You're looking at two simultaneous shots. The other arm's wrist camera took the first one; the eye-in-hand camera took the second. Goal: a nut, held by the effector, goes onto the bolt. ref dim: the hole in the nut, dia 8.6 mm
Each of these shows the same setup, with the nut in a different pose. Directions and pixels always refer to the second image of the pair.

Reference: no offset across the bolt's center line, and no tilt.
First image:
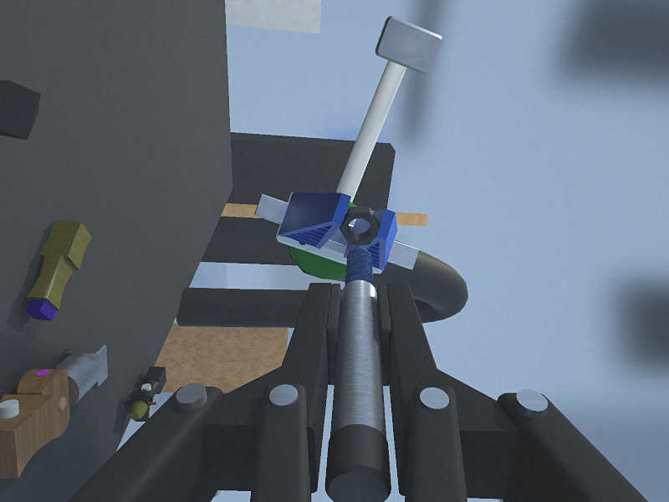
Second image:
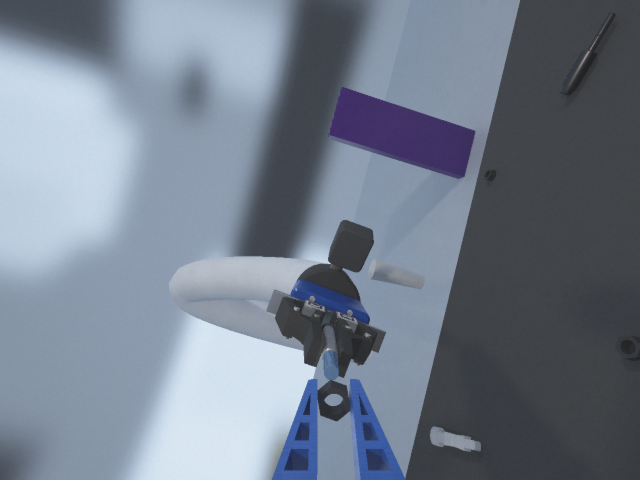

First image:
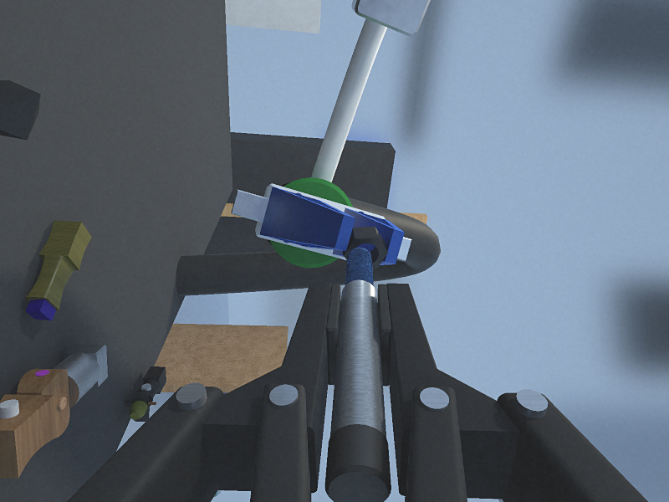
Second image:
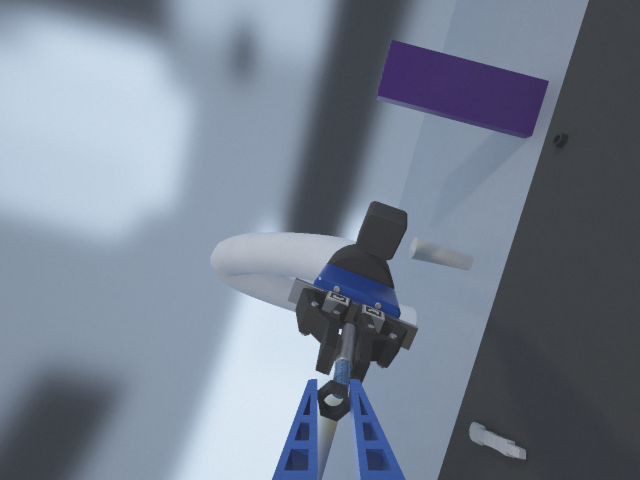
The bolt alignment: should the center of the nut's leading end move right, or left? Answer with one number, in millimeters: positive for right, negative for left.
+2.2

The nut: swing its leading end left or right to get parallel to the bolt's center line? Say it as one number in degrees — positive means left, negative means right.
-8
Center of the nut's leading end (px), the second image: [333, 396]
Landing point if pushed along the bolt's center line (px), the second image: [334, 390]

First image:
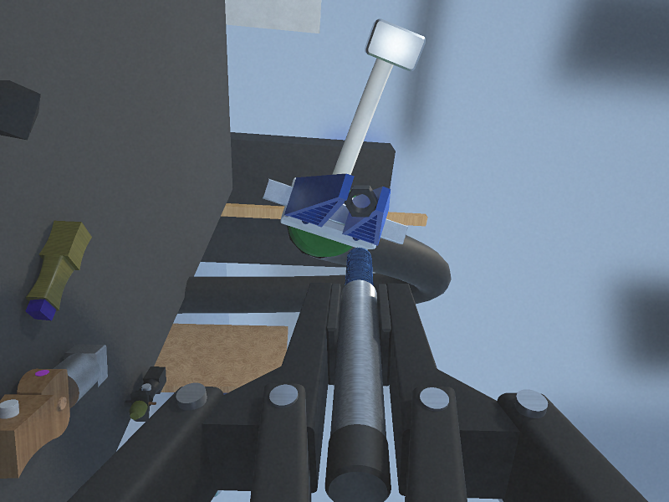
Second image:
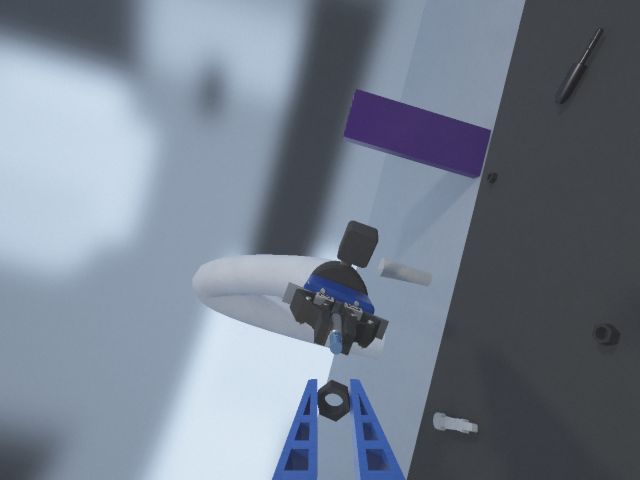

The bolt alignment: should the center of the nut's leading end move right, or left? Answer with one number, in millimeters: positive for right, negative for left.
+0.8

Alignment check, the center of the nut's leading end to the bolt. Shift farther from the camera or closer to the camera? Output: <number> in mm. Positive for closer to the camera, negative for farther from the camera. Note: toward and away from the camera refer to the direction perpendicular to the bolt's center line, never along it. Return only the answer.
+1.0

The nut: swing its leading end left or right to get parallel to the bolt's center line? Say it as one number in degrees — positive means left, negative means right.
+4
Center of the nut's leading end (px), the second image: [334, 396]
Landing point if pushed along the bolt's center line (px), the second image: [334, 350]
